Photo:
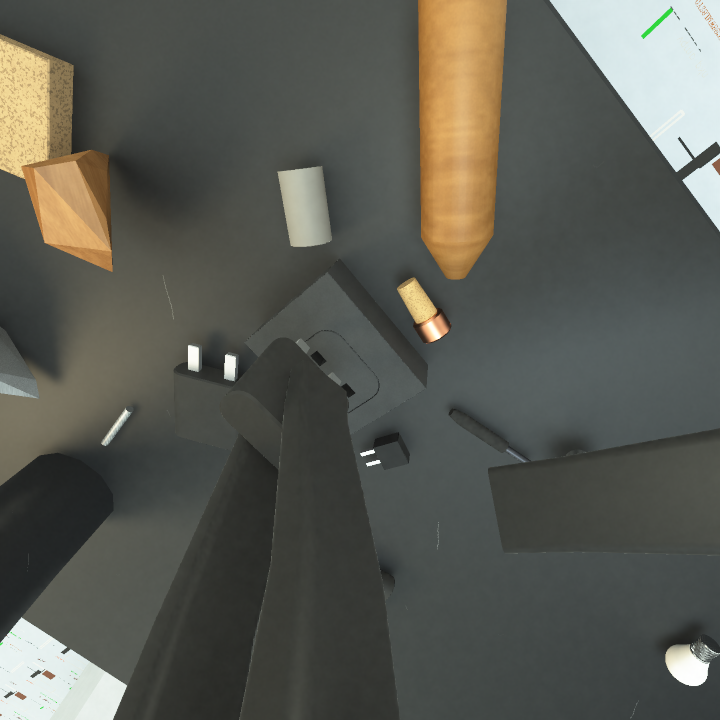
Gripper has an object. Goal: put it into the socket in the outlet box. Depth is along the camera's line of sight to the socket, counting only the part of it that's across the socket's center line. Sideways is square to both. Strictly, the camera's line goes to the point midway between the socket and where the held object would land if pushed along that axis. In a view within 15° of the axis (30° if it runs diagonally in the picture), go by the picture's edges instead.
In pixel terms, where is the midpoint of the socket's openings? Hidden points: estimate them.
(333, 374)
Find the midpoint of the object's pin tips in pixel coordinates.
(318, 361)
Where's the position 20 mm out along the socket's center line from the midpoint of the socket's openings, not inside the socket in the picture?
(323, 395)
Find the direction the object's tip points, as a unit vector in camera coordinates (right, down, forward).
[0.17, -0.44, 0.88]
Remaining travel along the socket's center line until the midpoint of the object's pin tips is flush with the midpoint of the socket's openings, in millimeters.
7 mm
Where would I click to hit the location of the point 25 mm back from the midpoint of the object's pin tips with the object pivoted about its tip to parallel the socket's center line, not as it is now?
(303, 388)
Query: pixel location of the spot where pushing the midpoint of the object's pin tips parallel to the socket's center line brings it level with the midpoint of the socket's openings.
(322, 355)
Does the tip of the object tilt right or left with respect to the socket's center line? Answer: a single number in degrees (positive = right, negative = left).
0
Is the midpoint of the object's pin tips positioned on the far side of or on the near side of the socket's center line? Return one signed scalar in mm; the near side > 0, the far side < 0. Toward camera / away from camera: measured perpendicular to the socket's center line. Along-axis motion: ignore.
7
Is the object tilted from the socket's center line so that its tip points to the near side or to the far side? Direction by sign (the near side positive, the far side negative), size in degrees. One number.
0
